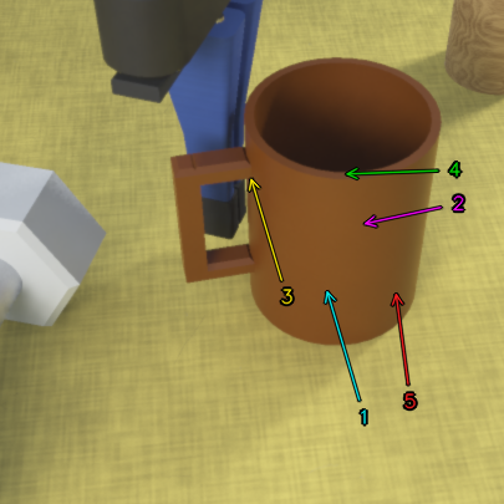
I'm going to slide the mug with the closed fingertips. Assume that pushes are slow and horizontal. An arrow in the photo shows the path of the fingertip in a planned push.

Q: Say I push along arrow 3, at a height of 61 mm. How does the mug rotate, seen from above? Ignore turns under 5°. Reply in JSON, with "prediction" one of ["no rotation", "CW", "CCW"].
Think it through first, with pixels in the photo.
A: The push goes from (281, 280) to (251, 179).
In the photo, it goes mostly up.
The center of mass is at (321, 217). Projected to the push's height, it's at (323, 176).
The push's line passes left of the center of mass.
Pushing up, left of the center of mass, turns it clockwise.
Answer: {"prediction": "CW"}
